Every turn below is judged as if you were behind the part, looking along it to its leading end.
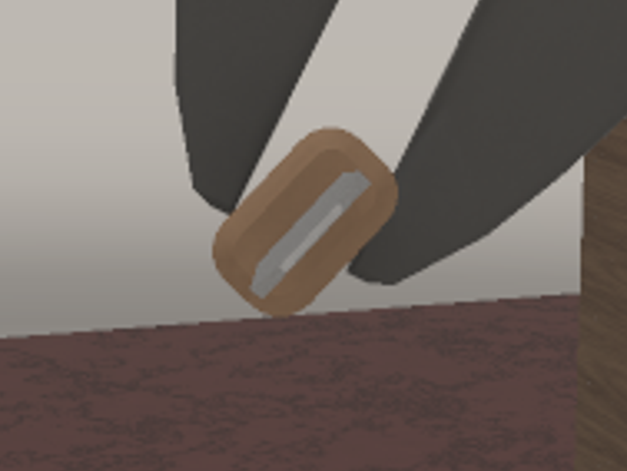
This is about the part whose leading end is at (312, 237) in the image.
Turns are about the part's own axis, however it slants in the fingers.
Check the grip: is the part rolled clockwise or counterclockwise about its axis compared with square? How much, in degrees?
Counterclockwise, 17°
